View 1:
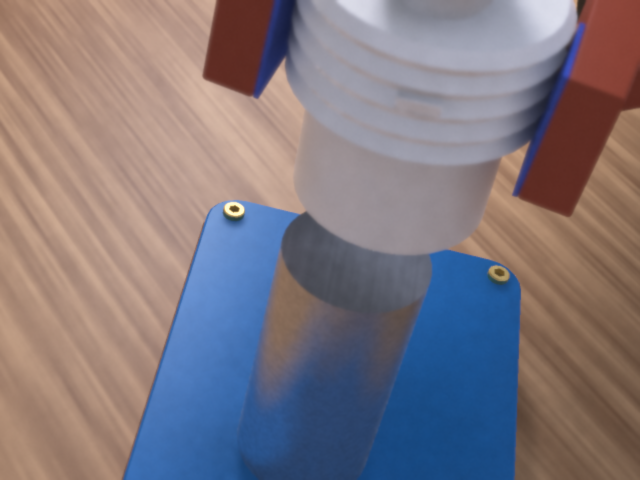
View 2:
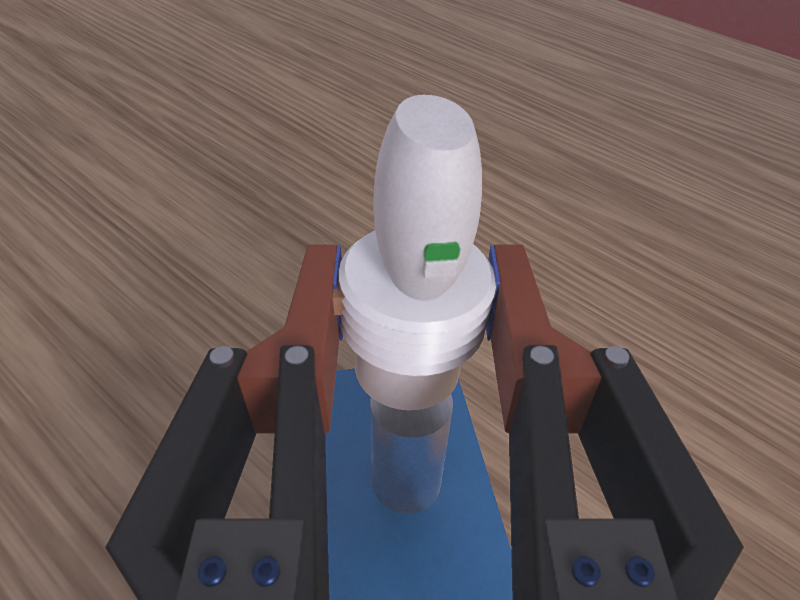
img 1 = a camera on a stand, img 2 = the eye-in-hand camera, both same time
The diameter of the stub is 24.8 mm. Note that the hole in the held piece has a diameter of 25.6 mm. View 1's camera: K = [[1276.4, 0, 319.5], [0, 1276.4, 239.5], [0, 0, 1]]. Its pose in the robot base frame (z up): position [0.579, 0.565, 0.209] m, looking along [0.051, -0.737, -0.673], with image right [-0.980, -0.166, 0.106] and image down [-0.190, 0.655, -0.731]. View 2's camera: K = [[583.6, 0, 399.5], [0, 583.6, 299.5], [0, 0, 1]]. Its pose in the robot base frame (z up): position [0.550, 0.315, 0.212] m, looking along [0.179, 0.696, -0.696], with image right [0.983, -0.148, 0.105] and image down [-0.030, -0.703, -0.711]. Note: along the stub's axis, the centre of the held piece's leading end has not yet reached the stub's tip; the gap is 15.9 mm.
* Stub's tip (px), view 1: [357, 256]
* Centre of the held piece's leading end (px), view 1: [389, 189]
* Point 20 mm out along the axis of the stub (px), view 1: [384, 162]
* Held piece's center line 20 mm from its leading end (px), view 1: [415, 82]
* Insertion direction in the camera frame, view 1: [-0.19, 0.71, 0.67]
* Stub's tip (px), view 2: [411, 401]
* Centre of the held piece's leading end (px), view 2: [407, 366]
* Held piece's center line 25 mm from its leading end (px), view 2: [414, 304]
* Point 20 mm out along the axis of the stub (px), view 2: [414, 359]
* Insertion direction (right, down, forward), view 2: [-0.02, 0.70, 0.71]
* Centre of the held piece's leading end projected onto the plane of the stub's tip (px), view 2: [405, 399]
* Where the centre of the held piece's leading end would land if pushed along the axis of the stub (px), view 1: [366, 262]
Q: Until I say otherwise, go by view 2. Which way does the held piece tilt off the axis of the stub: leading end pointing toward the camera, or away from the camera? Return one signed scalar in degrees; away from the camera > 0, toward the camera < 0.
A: 0
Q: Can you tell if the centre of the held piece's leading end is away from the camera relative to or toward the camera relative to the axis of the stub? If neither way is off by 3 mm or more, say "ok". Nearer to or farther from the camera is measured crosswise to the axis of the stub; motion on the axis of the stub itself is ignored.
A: ok
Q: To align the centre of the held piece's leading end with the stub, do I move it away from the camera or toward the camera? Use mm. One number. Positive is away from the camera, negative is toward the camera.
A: -0.5
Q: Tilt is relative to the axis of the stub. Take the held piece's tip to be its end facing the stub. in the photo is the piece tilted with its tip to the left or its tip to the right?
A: left
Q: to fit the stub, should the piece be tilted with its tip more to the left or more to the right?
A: right
